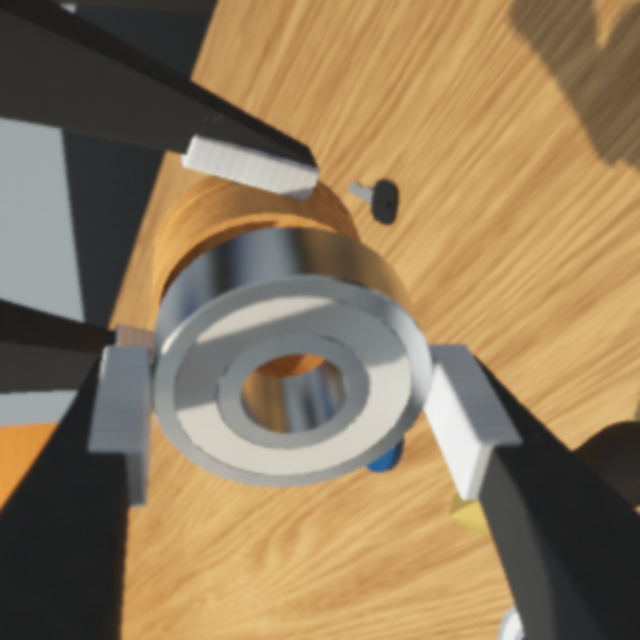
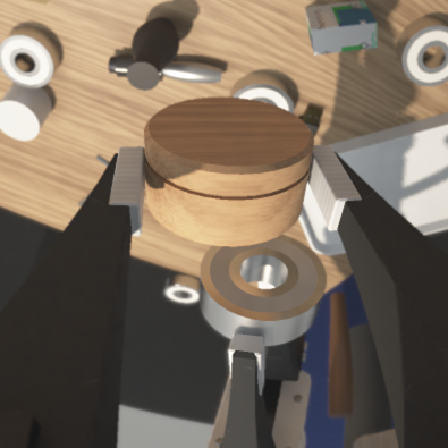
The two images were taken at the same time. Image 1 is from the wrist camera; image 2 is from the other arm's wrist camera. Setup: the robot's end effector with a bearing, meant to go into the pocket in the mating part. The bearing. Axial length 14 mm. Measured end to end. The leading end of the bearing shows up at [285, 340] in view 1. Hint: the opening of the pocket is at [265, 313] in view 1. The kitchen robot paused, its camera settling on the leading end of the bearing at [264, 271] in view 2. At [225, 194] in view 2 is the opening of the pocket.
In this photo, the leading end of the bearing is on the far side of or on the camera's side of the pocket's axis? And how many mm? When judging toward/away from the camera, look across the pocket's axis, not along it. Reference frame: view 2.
1.6 mm to the camera's side
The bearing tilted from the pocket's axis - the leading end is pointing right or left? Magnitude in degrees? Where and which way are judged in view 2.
0°
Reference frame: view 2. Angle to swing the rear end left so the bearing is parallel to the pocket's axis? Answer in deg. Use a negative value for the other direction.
0
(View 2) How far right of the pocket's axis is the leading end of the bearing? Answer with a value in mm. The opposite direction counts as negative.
16.2
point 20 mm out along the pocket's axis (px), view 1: [273, 374]
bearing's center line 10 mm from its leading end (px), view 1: [291, 378]
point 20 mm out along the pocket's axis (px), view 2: [221, 242]
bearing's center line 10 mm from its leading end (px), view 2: [260, 290]
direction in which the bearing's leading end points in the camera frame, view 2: [-0.02, -0.88, -0.48]
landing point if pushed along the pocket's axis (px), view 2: [275, 203]
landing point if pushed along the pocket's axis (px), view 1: [269, 249]
